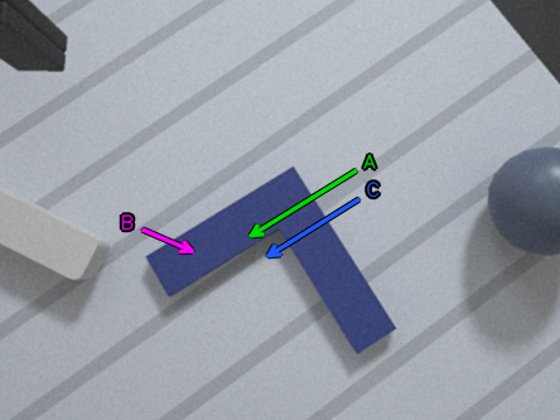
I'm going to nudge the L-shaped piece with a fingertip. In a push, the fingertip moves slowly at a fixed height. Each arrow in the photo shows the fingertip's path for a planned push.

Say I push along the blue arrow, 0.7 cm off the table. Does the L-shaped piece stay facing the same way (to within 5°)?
Yes.
